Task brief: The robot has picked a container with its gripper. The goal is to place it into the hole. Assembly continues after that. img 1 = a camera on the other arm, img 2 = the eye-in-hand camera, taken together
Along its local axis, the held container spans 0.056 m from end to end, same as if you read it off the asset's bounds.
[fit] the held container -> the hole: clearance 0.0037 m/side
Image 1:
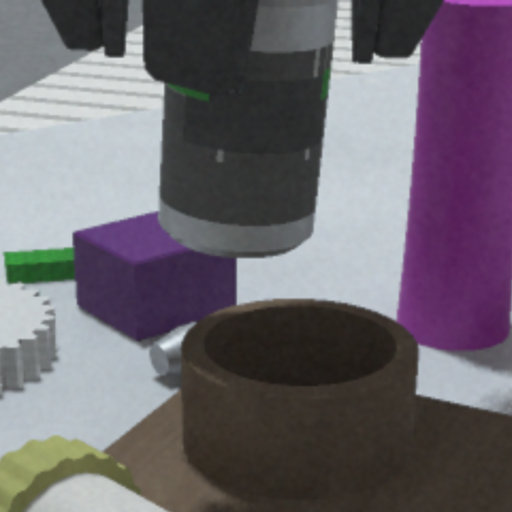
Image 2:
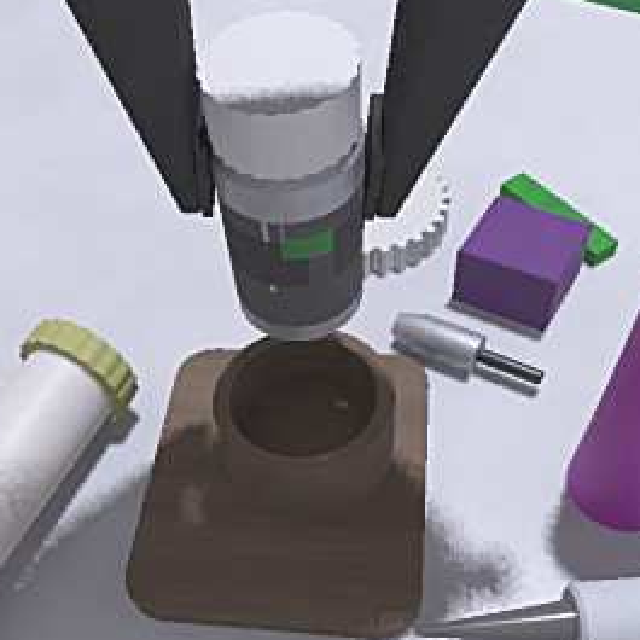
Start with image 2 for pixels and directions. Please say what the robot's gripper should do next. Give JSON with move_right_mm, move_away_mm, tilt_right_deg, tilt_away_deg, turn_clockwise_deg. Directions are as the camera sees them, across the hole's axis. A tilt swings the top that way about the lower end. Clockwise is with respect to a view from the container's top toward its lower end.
{"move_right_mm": -2.2, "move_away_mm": -12.8, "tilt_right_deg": -1, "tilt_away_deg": 4, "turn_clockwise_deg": 0}
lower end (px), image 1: x=235, y=233
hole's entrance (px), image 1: x=299, y=343
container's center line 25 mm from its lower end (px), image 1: x=246, y=91
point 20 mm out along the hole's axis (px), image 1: x=302, y=237
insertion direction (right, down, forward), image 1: [0.00, 0.86, 0.51]
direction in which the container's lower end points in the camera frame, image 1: [-0.08, 0.85, 0.52]
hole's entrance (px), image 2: x=302, y=394
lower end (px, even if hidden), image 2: x=300, y=296
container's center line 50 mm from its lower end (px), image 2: x=281, y=92
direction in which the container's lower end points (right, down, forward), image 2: [0.08, 0.47, 0.88]
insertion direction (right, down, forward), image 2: [0.09, 0.53, 0.84]
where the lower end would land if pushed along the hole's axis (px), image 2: x=307, y=352
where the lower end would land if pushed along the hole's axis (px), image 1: x=234, y=330
